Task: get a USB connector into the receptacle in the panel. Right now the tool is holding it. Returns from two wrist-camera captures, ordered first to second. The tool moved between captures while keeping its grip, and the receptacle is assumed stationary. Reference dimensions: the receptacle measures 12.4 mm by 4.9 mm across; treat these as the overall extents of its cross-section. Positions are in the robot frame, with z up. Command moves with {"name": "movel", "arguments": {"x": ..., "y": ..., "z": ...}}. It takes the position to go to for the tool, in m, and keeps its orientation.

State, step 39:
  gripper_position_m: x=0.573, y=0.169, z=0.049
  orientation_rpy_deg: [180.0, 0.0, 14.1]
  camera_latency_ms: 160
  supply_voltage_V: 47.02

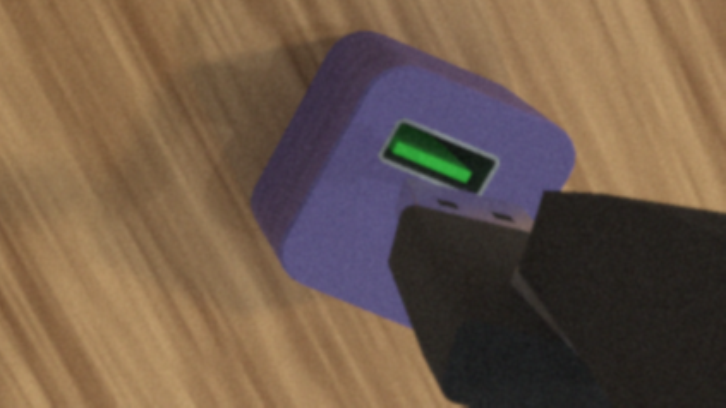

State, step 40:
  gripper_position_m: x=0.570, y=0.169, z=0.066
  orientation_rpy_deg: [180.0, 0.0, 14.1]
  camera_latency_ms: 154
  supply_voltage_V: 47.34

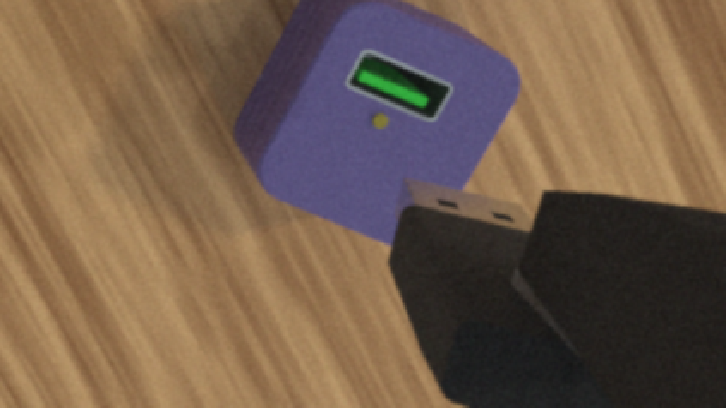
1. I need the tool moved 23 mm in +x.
{"name": "movel", "arguments": {"x": 0.593, "y": 0.169, "z": 0.066}}
